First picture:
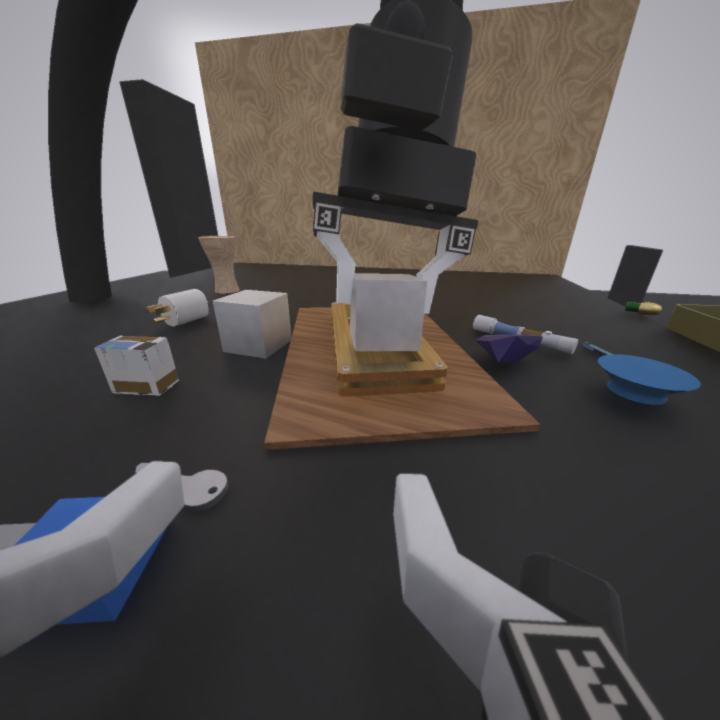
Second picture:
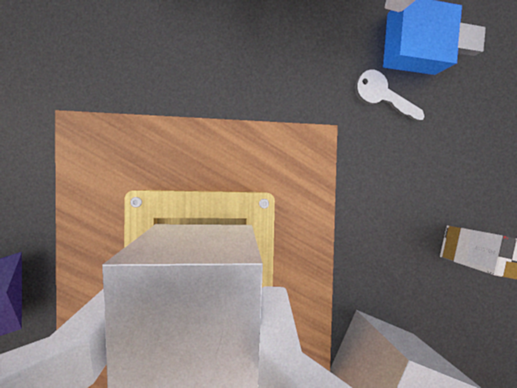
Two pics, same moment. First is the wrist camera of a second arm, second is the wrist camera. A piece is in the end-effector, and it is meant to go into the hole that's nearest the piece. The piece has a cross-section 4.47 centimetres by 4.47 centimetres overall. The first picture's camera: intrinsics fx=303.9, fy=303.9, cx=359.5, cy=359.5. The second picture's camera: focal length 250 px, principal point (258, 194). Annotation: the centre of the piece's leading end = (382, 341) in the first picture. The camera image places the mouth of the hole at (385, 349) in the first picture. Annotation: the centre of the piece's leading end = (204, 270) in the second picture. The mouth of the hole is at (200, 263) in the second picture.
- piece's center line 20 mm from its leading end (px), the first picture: (383, 315)
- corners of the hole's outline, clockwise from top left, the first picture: (352, 339), (407, 337), (423, 361), (358, 364)
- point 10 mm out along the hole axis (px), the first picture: (385, 336)
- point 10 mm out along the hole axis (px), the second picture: (198, 269)
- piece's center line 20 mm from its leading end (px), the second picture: (198, 291)
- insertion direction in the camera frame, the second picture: [-0.13, -0.04, 0.99]
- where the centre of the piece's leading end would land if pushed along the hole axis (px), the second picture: (205, 266)
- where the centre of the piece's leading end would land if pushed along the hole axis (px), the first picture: (381, 348)
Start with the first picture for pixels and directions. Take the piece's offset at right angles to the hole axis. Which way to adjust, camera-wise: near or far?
Near.
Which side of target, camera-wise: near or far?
Far.
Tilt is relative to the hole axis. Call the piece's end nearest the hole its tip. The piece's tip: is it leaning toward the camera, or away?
toward
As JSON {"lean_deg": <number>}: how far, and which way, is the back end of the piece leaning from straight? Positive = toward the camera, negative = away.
{"lean_deg": -5}
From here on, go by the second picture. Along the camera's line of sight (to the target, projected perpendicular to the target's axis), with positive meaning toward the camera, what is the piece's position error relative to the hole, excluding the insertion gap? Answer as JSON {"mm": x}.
{"mm": -1}
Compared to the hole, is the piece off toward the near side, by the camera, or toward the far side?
Toward the far side, 1 mm.
